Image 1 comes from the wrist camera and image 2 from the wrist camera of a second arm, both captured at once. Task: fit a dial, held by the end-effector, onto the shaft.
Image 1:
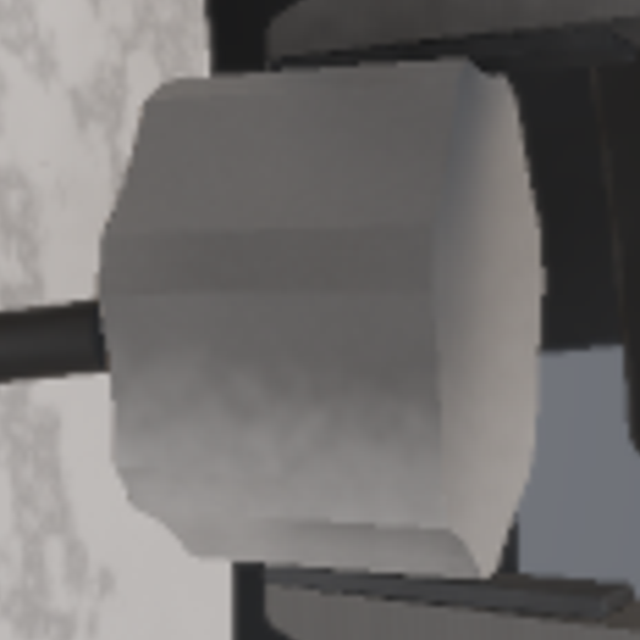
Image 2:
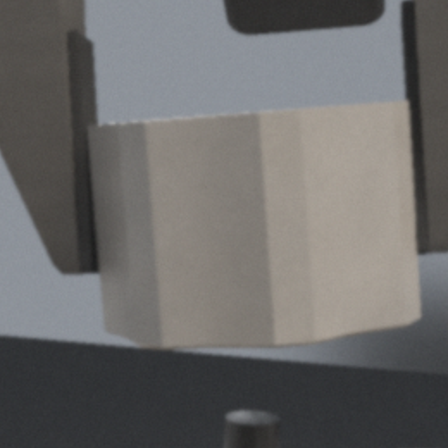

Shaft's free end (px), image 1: (106, 335)
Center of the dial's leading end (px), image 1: (199, 315)
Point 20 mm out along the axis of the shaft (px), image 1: (376, 303)
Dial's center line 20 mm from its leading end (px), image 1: (493, 315)
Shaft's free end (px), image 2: (252, 417)
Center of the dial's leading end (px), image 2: (264, 320)
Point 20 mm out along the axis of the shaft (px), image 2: (260, 208)
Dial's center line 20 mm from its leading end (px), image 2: (249, 114)
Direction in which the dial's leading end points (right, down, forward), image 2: [0.08, 0.99, 0.11]
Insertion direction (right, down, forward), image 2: [-0.03, 0.99, 0.13]
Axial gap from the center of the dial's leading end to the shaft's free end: 8.8 mm
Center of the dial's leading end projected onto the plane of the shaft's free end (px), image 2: (260, 408)
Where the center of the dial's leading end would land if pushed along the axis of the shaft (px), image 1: (82, 329)
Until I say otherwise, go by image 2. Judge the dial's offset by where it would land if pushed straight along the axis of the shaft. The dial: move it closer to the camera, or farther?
Closer
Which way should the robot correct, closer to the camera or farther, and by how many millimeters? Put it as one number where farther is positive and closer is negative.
-3.6 mm
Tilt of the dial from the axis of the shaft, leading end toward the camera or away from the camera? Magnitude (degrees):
Toward, 0.9°
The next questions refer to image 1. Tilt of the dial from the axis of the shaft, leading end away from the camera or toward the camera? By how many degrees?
Away, 0.6°
